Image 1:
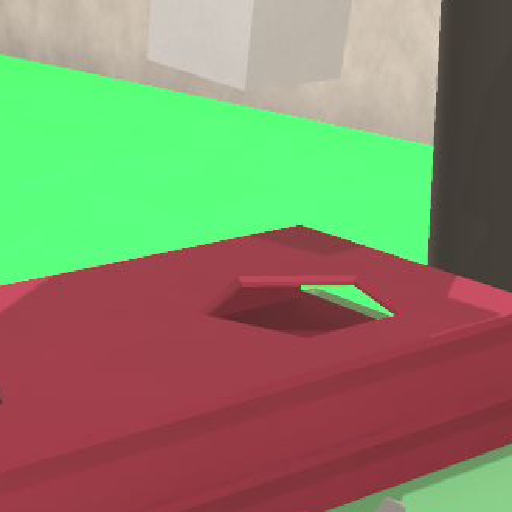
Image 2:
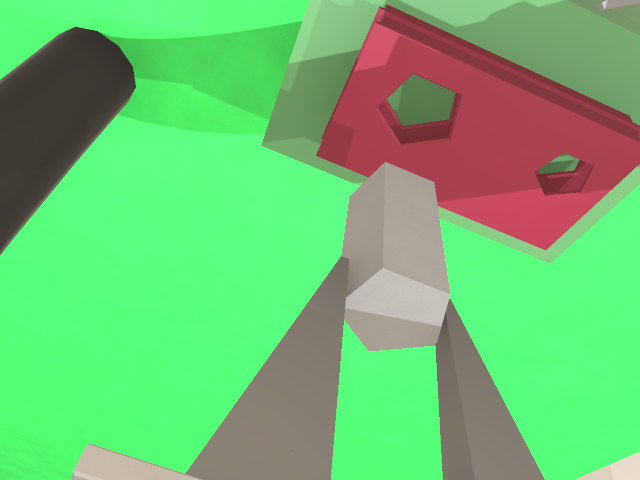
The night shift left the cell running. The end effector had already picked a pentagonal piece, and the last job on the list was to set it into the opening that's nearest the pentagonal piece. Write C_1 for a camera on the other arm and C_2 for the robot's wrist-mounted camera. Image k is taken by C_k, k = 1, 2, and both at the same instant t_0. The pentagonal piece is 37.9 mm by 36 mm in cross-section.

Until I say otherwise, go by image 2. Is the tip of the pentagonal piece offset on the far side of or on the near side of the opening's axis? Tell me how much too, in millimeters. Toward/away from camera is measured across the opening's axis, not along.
Far side, 18 mm
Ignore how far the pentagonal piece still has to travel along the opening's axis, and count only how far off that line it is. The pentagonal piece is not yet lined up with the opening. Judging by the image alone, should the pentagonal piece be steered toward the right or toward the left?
Toward the right
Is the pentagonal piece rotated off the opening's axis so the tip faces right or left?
Left
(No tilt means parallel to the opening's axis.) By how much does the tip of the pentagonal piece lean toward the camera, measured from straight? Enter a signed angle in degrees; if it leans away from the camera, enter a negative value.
-10°
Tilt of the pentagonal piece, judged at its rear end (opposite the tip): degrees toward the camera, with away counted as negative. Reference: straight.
10°
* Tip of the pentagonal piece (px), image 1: (244, 59)
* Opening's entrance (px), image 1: (301, 301)
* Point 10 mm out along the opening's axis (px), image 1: (302, 253)
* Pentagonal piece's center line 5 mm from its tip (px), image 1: (246, 34)
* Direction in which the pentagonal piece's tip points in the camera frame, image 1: [-0.10, 0.84, 0.53]
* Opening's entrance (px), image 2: (419, 113)
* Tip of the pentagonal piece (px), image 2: (393, 201)
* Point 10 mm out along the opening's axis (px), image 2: (418, 125)
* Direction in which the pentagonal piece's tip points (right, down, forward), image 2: [0.12, -0.57, 0.81]
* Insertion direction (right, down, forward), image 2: [0.18, -0.70, 0.69]
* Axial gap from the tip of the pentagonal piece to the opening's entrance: 45 mm
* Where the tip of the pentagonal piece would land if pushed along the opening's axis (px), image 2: (400, 144)
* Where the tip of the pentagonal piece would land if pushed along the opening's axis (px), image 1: (245, 278)
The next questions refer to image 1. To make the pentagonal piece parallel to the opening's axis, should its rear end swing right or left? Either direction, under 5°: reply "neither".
Left
